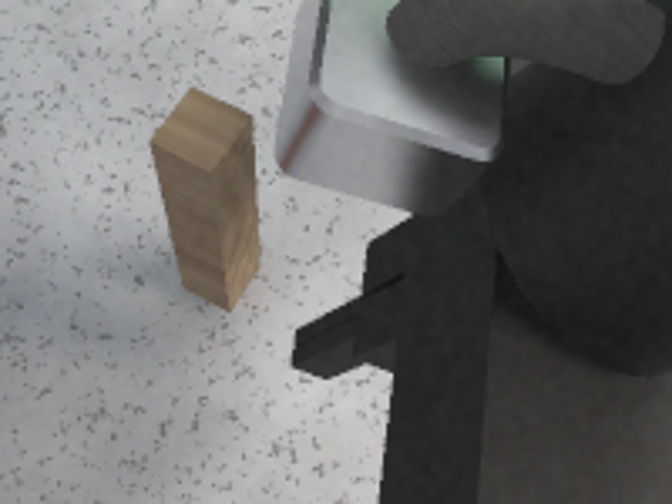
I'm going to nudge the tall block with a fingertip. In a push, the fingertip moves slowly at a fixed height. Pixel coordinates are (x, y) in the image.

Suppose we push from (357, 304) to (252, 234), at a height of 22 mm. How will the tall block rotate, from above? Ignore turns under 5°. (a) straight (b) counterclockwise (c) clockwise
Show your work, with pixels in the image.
In the image, it goes mostly left.
The center of mass is at (213, 213). Projected to the push's height, it's at (218, 248).
The push's line passes above the center of mass.
Pushing left, above the center of mass, turns it counterclockwise.
Answer: b
